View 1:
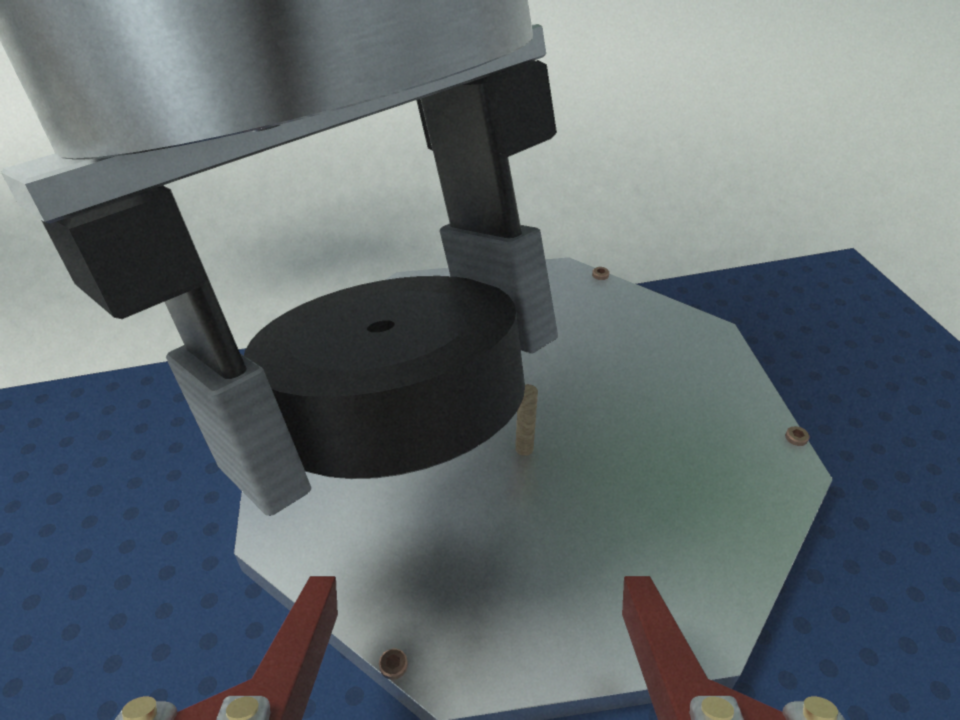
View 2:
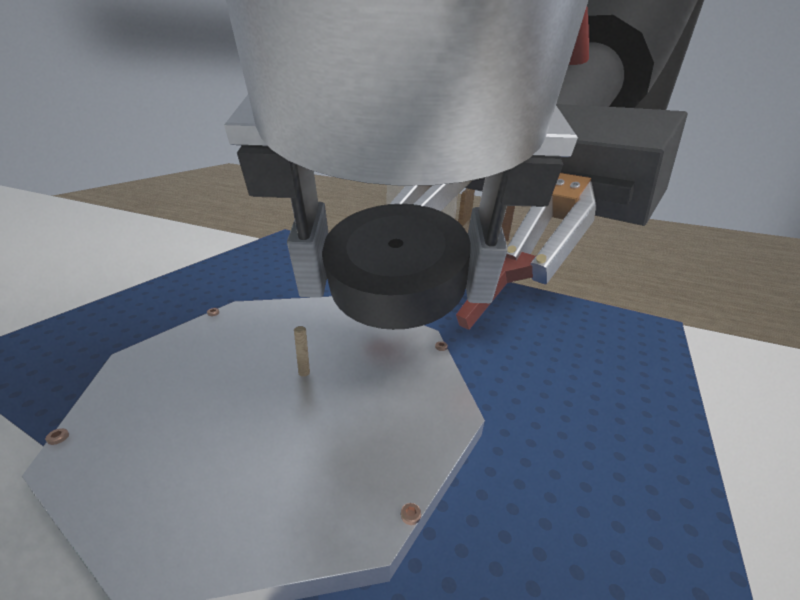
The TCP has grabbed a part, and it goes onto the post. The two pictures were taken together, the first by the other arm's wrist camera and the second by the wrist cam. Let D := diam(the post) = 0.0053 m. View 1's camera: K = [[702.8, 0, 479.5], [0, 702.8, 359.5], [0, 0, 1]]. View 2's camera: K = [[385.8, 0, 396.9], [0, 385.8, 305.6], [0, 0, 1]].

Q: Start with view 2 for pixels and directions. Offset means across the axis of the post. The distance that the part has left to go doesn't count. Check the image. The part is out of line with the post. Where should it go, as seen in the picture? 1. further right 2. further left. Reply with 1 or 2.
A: 2
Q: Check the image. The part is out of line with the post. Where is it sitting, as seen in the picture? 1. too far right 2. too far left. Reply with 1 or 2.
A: 1
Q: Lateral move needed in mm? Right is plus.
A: -41.0 mm
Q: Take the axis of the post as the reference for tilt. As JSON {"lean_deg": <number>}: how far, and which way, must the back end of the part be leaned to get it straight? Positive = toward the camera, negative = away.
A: {"lean_deg": -16.3}
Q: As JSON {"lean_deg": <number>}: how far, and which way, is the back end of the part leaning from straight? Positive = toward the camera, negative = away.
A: {"lean_deg": 16.3}
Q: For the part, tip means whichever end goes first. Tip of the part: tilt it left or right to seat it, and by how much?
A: Left by 6.9°
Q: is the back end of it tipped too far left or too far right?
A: left
